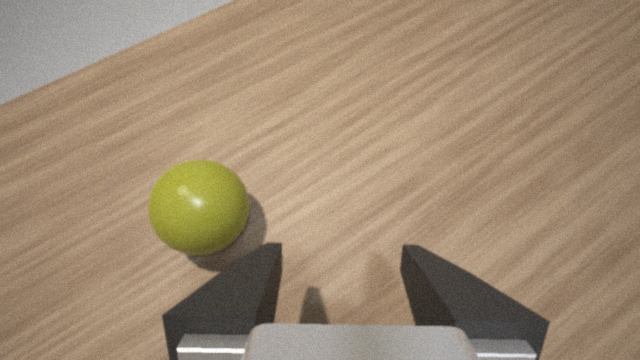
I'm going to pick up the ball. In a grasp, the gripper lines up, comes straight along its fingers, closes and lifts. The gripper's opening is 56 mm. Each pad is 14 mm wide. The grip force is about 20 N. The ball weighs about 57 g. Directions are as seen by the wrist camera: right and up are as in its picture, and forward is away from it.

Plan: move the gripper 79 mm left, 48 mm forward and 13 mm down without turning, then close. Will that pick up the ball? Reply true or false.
false
